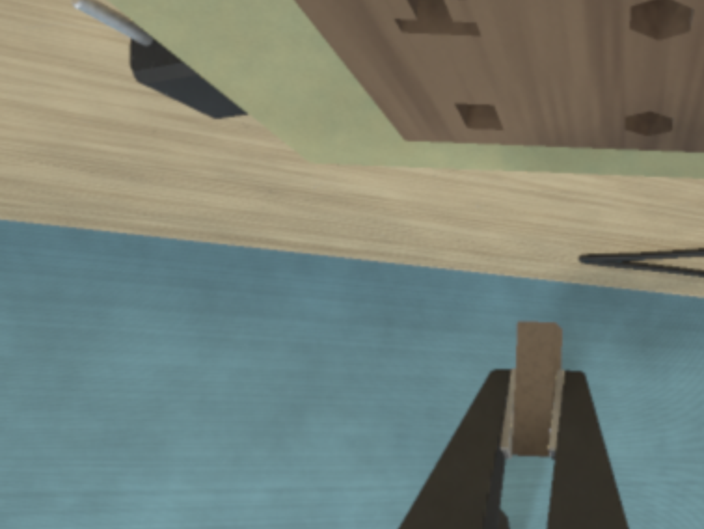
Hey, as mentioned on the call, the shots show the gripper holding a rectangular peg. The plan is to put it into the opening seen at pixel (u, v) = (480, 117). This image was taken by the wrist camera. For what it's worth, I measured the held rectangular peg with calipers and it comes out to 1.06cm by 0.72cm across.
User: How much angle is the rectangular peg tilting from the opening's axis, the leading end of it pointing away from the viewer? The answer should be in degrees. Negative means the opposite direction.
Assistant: 0

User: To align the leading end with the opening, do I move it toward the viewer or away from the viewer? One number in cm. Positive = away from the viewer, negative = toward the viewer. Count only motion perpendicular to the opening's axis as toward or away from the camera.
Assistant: 0.75

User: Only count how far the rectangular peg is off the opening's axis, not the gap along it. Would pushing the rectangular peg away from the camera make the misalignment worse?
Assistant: No

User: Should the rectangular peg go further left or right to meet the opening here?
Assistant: left

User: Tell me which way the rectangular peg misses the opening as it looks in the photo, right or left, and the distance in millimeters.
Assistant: Right, 13.4 millimeters
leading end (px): [541, 325]
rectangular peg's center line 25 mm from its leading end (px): [535, 451]
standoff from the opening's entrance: 4.30 cm
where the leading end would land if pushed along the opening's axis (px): [548, 108]
